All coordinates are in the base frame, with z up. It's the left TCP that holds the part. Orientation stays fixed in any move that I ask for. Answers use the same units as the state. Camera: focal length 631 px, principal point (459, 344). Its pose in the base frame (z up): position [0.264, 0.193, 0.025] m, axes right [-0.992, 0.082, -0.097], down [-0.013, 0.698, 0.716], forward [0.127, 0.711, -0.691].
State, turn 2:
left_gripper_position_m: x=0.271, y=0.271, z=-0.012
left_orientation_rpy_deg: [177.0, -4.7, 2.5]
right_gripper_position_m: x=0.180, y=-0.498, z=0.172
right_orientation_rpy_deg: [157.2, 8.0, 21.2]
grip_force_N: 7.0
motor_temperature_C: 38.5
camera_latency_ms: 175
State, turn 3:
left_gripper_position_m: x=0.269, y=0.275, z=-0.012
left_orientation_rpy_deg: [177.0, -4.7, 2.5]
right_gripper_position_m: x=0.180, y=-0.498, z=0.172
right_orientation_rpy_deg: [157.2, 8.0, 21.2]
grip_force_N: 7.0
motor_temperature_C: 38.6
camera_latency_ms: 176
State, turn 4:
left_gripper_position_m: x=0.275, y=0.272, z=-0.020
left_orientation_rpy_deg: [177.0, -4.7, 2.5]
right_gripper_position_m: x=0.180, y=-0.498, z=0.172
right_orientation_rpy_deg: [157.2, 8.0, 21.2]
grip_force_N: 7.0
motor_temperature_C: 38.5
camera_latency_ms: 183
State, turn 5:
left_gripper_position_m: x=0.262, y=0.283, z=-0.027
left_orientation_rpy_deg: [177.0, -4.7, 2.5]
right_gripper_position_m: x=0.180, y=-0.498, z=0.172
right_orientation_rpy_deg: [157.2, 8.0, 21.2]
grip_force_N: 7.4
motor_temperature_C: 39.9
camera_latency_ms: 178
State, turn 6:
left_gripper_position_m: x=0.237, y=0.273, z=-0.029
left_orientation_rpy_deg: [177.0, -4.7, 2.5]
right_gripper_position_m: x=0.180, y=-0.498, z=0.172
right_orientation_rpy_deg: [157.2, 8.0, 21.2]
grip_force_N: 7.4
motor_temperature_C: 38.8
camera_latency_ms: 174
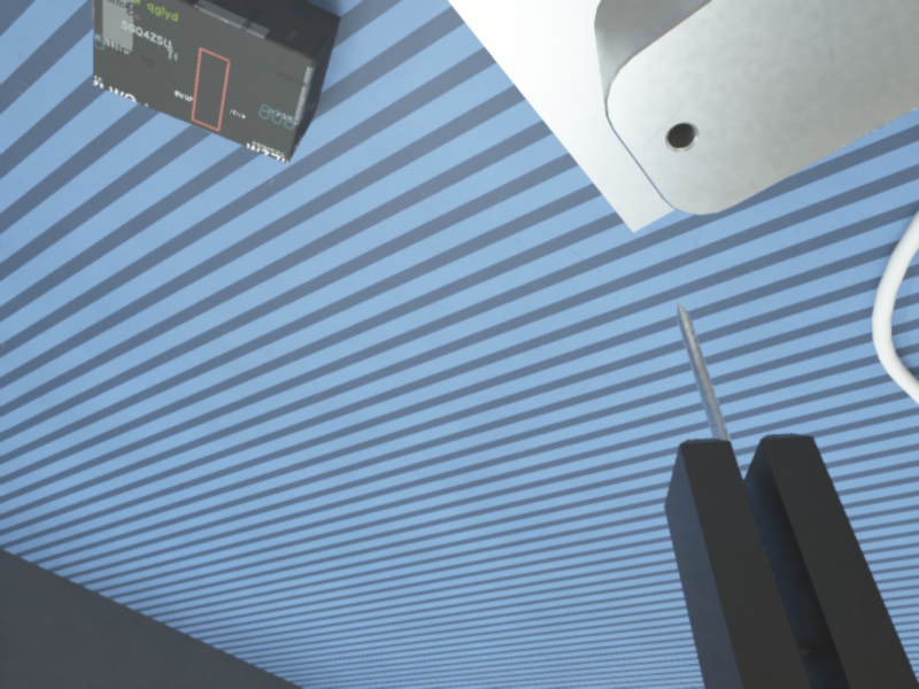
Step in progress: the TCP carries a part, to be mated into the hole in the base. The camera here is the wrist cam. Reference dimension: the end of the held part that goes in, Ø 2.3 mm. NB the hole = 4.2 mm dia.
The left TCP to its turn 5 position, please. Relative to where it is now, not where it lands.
x=0.025, y=0.010, z=0.002

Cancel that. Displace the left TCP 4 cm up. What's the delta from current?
x=0.000, y=0.000, z=0.040

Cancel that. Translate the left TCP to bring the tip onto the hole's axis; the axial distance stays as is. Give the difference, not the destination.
x=0.002, y=-0.027, z=0.000
